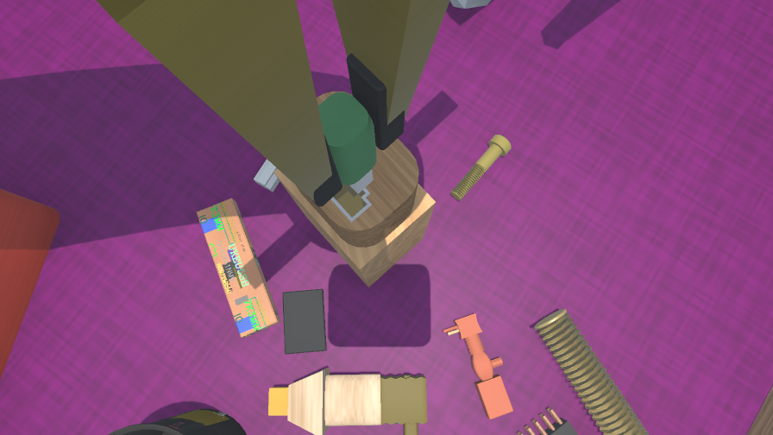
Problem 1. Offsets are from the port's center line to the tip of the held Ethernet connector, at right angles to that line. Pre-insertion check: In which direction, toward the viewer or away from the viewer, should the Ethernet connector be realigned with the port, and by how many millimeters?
Toward the viewer, 4.0 mm
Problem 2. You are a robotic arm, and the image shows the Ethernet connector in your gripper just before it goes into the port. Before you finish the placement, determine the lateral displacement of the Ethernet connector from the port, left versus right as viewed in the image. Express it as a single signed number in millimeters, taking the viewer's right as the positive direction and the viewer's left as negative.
+3.7 mm
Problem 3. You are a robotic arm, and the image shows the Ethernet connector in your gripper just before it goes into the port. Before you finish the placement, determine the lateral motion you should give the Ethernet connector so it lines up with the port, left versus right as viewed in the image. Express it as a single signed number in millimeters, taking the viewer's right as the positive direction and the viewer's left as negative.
-3.7 mm
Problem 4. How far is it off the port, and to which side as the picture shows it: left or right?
3.7 mm to the right
